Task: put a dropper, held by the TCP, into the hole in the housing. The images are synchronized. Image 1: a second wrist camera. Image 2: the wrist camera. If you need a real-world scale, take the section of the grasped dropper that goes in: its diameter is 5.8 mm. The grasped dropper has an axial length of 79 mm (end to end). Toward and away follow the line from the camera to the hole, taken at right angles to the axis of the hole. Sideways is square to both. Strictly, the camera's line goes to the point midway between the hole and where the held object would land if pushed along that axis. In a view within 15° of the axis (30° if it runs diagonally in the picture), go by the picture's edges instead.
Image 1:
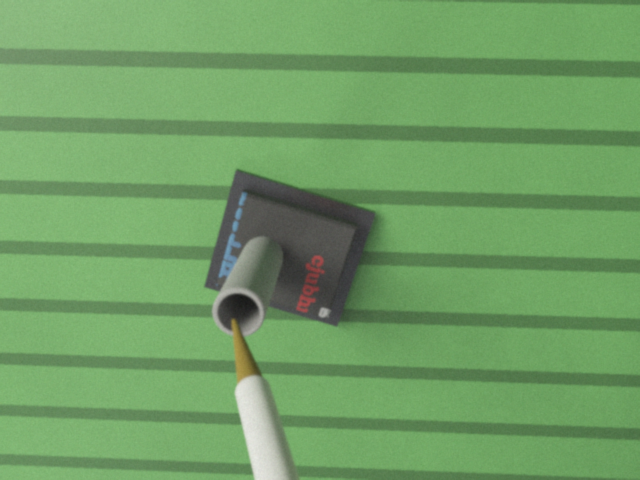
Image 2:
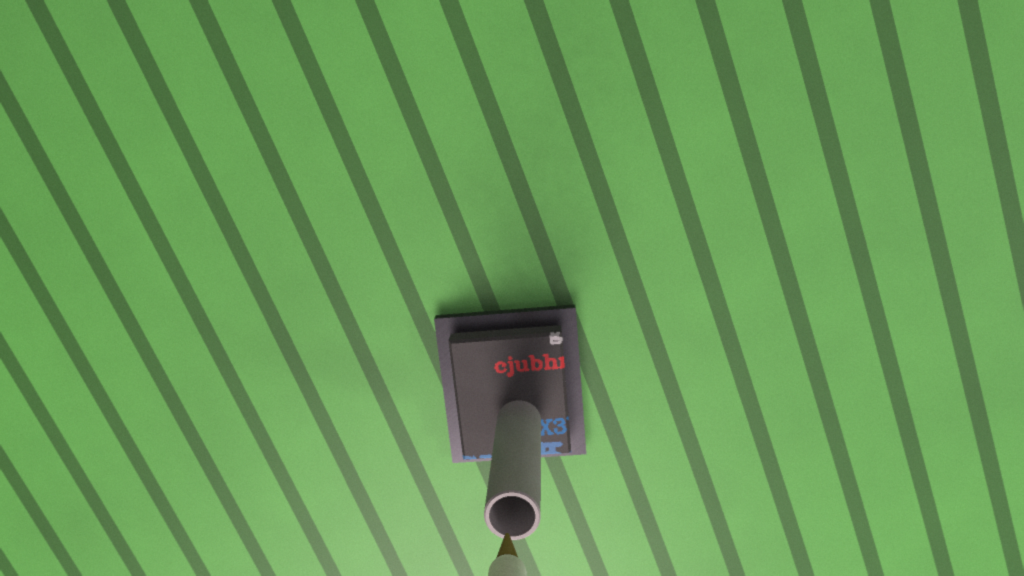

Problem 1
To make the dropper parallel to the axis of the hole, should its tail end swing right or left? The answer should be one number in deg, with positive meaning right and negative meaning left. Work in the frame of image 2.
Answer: -1
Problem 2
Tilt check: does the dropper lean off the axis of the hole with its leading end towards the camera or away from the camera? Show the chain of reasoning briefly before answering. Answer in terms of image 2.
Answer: If it were straight, the dropper would be seen about 35° from end-on
It's seen about 15° from end-on
Its tail end leans 35 - 15 = 20° towards the camera, so its leading end points away from the camera
Answer: away
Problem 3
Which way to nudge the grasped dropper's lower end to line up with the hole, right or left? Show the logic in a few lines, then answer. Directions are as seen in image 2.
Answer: Leading end at [507, 535], hole at [512, 516]
Gap along the axis ≈ 7.0 mm
Pushed straight in, it lands at [508, 517]
Its miss has a component of 3.5 px left
Scale that way ≈ 4.32 px/mm
Offset = 3.5 / 4.32 = 0.8 mm
Answer: right
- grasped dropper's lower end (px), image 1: [234, 320]
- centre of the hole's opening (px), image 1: [238, 313]
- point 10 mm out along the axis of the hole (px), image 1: [231, 329]
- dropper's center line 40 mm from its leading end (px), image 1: [265, 437]
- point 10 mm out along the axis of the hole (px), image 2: [510, 542]
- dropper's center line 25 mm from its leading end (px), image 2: [507, 571]
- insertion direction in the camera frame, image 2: [0.03, -0.27, 0.96]
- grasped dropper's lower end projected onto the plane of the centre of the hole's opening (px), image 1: [238, 310]
